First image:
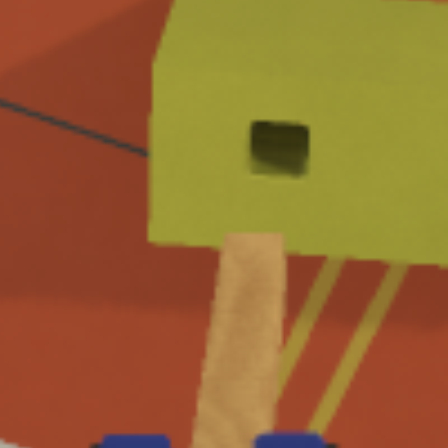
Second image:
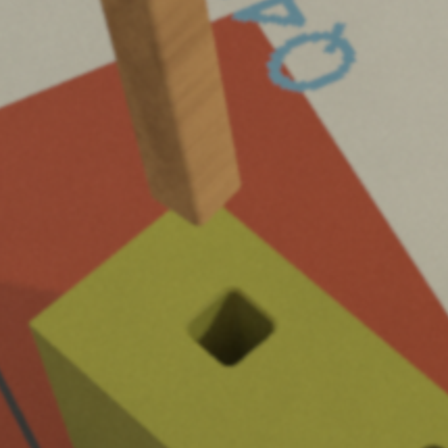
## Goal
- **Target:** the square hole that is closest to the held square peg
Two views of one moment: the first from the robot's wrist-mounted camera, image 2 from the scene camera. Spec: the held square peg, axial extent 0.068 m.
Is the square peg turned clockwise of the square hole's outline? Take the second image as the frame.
No.
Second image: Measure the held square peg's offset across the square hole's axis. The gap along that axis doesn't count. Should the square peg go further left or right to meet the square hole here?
right
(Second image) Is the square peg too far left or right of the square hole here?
left
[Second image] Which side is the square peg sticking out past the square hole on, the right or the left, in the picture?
left
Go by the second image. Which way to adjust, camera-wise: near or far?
Near.
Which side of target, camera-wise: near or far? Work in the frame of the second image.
Far.
